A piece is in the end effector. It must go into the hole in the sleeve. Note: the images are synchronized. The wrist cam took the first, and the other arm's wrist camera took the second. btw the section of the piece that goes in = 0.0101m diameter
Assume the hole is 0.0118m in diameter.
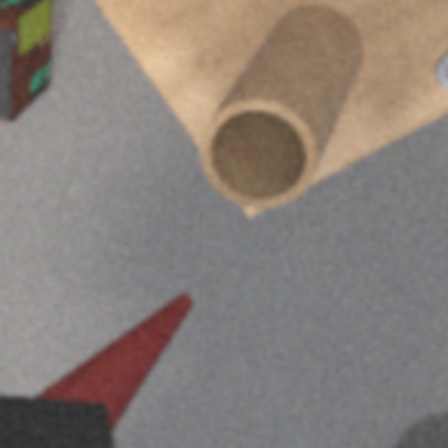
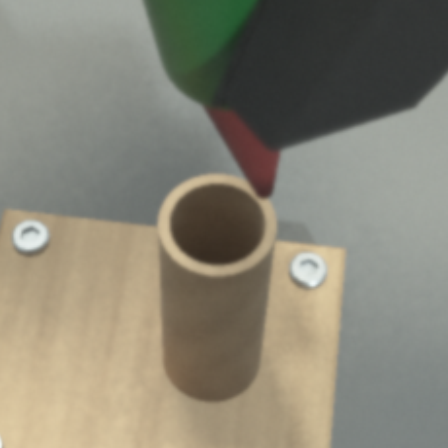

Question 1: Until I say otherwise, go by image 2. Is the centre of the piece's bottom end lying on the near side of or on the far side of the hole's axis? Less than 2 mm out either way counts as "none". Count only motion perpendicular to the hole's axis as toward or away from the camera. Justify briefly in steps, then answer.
Image 2: tip at [263, 190], hole at [217, 223]
Image 1: tip at [185, 301], hole at [257, 155]
Let g be the gap along the axis, d the offset away from image 2's camera, and s the offset to the right in image 2
s ≈ 4.9 mm
In image 2 it looks 3.7 mm out along the axis: 0.52 g + 0.85 d - 0.03 s = 3.7
In image 1 it looks 17.9 mm out along the axis: 0.45 g - 0.79 d + 0.41 s = 17.9
Solving: g = 20.9 mm, d = -8.2 mm
=> Near side
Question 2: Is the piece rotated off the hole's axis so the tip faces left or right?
Right
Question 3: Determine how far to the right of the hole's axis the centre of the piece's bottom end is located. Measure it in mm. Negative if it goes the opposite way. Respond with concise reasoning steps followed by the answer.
Tip at [263, 190], hole at [217, 223]
Gap along the axis ≈ 20.8 mm
Pushed straight in, it lands at [254, 285]
Its miss has a component of 41.2 px right
Scale that way ≈ 8.38 px/mm
Offset = 41.2 / 8.38 = 4.9 mm
=> 4.9
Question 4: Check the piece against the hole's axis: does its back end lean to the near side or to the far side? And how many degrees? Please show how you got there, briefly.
If it were straight, the piece would be seen about 33° from end-on
It's seen about 22° from end-on
Its back end leans 33 - 22 = 11° to the near side, so its tip points to the far side
=> 11 degrees to the near side
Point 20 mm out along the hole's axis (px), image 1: [216, 231]
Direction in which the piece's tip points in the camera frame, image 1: [0.57, -0.50, 0.65]
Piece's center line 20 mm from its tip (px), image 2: [248, 106]
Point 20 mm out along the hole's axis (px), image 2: [221, 127]
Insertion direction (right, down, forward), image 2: [0.00, 0.52, 0.85]
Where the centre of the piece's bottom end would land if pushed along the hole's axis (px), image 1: [229, 218]
